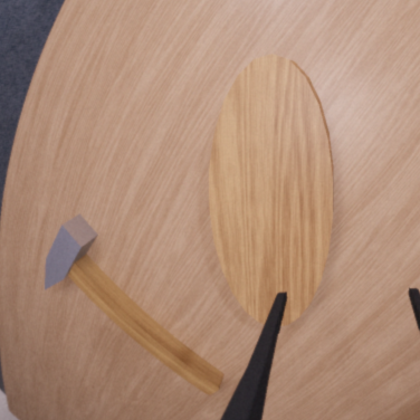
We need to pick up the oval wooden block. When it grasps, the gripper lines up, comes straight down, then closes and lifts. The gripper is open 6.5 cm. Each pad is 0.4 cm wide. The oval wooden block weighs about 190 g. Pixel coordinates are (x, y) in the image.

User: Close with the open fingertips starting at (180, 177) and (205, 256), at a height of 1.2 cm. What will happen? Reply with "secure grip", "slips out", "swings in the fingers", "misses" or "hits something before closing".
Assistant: misses
